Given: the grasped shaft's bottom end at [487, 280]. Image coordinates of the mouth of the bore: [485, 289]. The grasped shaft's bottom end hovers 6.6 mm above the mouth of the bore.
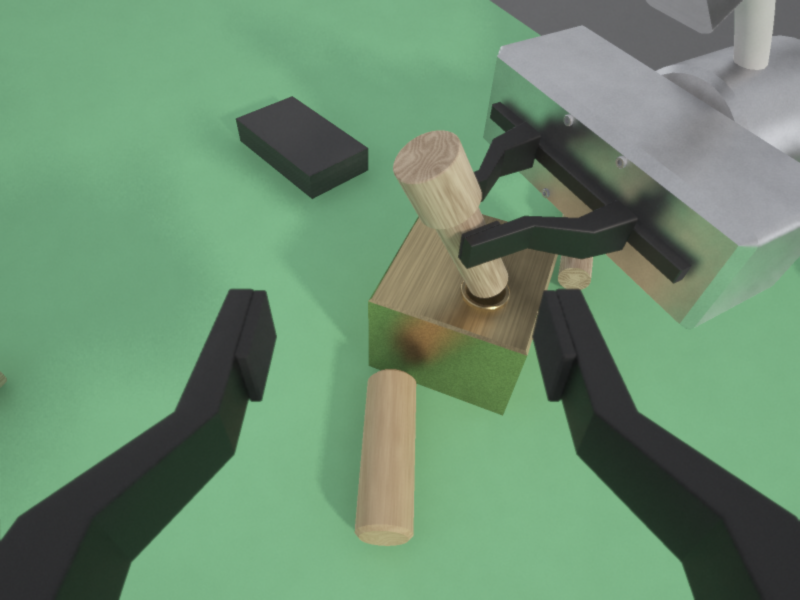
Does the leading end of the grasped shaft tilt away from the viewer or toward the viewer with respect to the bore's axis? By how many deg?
away, 12°
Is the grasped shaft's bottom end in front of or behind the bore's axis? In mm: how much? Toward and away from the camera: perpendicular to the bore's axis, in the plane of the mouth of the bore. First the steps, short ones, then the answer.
Leading end at [487, 280], bore at [485, 289]
Gap along the axis ≈ 6.6 mm
Pushed straight in, it lands at [485, 289]
Its miss has a component of 0.1 px away from the viewer
Scale that way ≈ 1.48 px/mm
Offset = 0.1 / 1.48 = 0.1 mm
Final answer: behind, 0.1 mm
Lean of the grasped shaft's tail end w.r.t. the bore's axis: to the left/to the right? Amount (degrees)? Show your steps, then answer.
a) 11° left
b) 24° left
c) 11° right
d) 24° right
Leading end at [487, 280]
50 mm back along its center line: [454, 213]
If it were straight, that would be at [508, 199]
The difference has a component of 48.6 px to the left
At about 2.42 px/mm, that's 48.6 / 2.42 = 20.1 mm
Its tail end leans asin(20.1 / 50) = 24° that way, so its leading end points to the right
Final answer: b
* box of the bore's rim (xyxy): [465, 274, 505, 305]
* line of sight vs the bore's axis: 43°
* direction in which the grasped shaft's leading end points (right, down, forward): [0.40, 0.52, 0.75]
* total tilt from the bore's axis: 27°
